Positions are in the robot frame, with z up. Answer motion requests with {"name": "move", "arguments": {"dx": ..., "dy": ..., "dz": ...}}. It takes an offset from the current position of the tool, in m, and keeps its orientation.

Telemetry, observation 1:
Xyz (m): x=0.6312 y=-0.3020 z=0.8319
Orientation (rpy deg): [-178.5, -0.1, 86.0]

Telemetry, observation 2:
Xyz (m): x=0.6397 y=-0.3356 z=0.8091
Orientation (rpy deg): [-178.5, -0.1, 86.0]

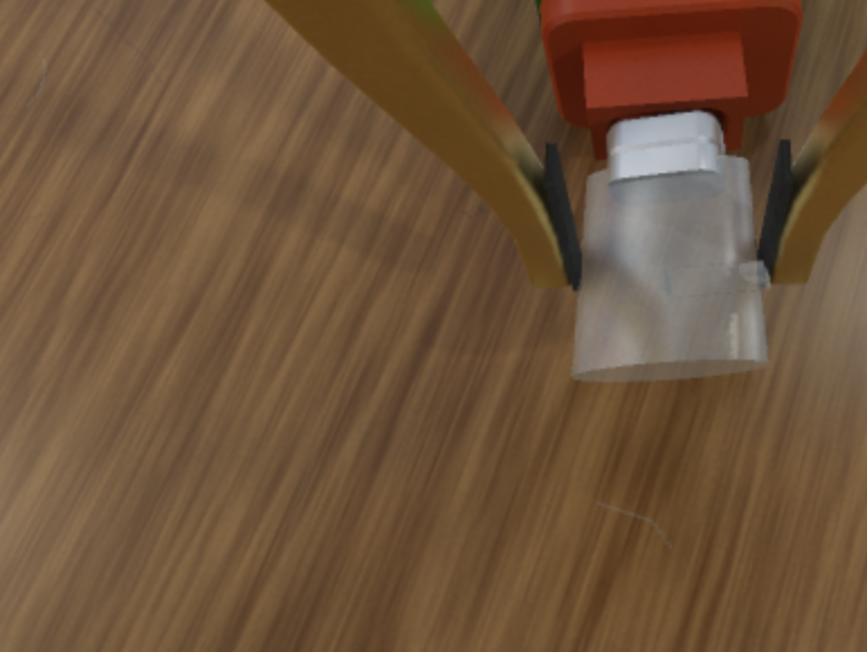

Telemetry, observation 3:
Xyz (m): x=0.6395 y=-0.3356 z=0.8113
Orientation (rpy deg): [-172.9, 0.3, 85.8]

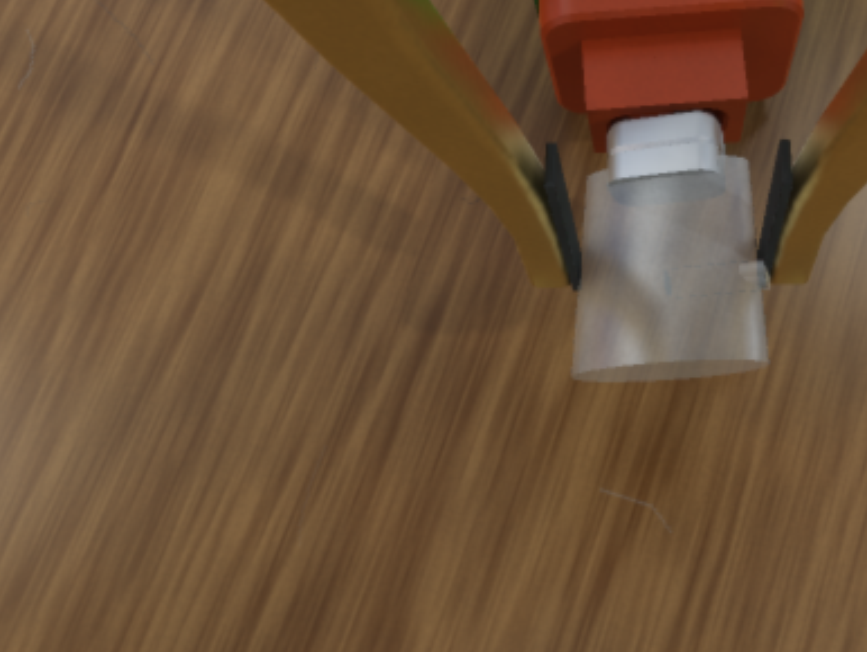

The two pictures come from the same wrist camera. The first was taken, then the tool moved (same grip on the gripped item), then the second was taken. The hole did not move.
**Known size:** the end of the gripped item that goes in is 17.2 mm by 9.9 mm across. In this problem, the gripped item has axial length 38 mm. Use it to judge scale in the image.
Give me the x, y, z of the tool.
x=0.6395 y=-0.3356 z=0.8113
